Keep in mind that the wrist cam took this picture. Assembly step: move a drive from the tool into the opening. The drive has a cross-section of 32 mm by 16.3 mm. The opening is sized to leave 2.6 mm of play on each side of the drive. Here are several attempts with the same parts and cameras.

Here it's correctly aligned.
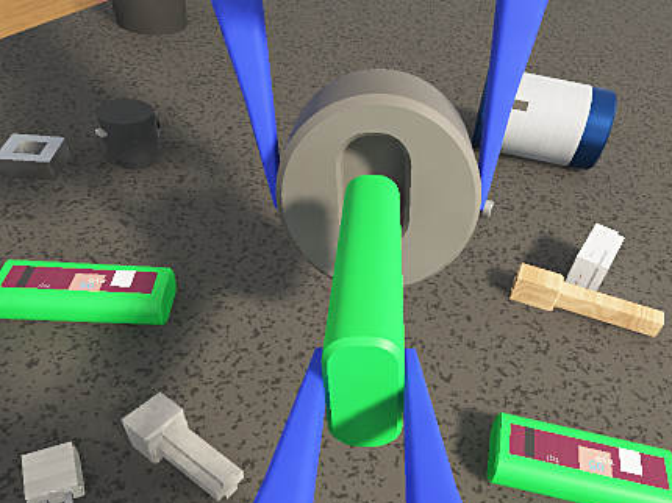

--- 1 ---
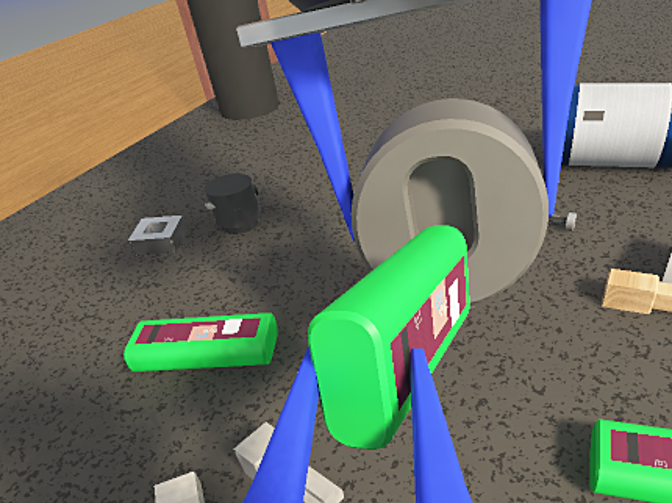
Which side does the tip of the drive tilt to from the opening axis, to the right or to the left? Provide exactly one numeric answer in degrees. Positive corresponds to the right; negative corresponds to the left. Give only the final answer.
14.1
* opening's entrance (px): (441, 214)
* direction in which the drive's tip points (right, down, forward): [0.34, -0.45, 0.82]

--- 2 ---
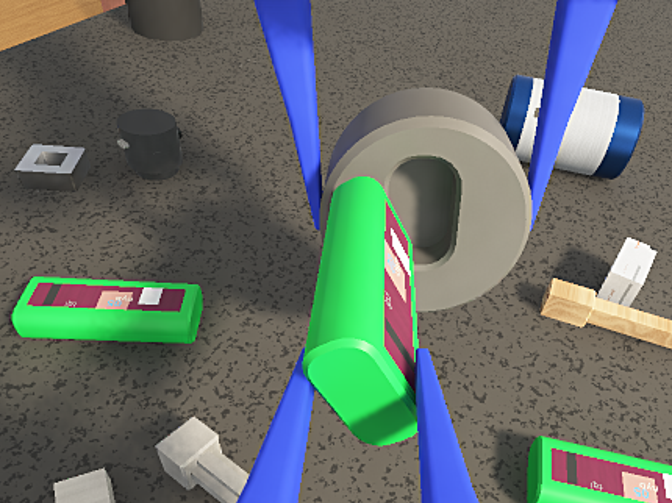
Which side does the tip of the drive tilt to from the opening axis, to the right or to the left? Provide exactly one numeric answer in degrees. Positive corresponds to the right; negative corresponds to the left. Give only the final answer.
-0.2
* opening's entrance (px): (421, 217)
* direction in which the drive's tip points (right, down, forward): [0.00, -0.68, 0.73]

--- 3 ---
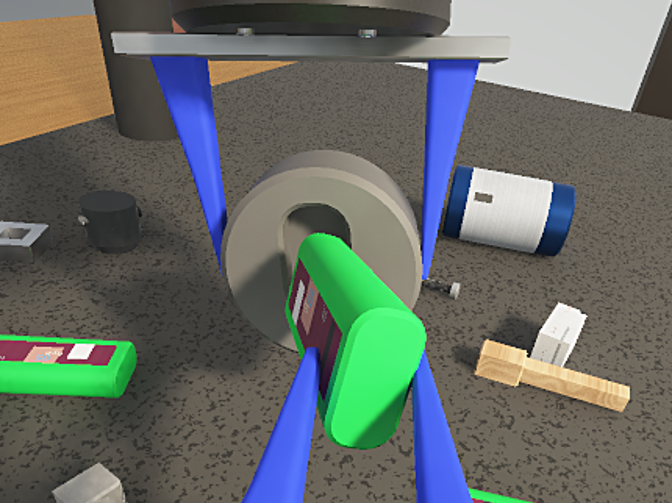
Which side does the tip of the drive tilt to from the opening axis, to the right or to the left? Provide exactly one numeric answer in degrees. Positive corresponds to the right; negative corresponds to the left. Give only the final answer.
-12.8
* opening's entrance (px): (316, 262)
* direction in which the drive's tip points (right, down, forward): [-0.27, -0.42, 0.86]

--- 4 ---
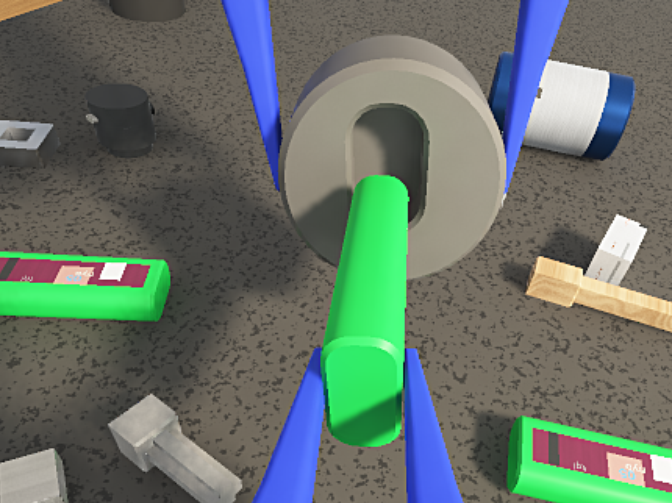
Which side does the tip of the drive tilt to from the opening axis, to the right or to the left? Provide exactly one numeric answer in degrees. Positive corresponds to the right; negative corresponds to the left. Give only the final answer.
2.2
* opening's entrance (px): (386, 174)
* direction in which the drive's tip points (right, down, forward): [0.04, -0.68, 0.73]

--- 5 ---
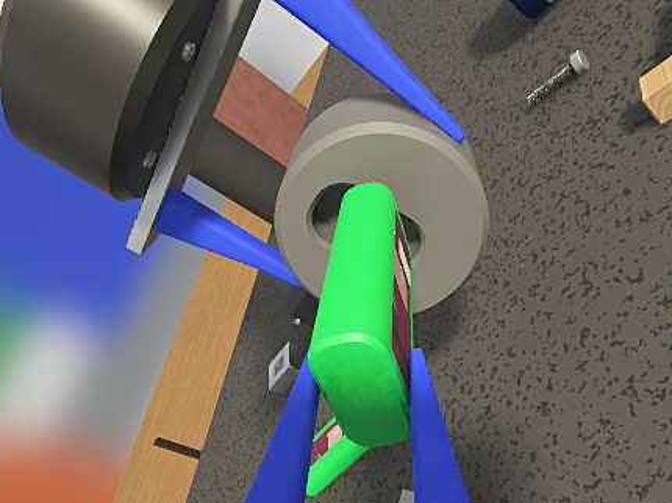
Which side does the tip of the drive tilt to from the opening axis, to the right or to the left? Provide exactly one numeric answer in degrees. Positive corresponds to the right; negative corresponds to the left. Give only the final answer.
1.5
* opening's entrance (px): (367, 234)
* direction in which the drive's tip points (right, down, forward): [0.03, -0.66, 0.76]
